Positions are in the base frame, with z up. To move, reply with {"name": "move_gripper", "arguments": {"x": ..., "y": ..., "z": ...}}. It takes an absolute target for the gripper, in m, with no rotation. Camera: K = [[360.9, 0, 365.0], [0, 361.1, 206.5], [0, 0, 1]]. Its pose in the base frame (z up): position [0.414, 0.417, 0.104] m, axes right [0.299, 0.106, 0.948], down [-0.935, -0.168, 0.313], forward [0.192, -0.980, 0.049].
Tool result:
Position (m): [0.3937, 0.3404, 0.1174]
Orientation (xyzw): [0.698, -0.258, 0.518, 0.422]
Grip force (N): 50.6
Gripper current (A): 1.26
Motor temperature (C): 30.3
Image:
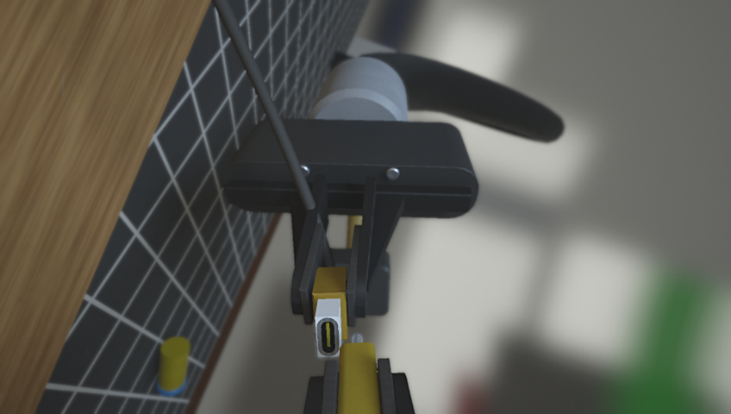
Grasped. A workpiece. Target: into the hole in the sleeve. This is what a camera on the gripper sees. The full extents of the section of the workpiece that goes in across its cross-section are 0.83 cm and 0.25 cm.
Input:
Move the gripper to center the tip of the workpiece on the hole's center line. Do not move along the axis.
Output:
{"name": "move_gripper", "arguments": {"x": 0.3924, "y": 0.3404, "z": 0.1104}}

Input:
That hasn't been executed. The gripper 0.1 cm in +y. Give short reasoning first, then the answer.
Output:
Now at [0.3937, 0.3404, 0.1174]
Move by [0.0000, 0.0010, 0.0000]
x: 0.3937 + 0.0000 = 0.3937
y: 0.3404 + 0.0010 = 0.3414
z: 0.1174 + 0.0000 = 0.1174
Final answer: {"name": "move_gripper", "arguments": {"x": 0.3937, "y": 0.3414, "z": 0.1174}}
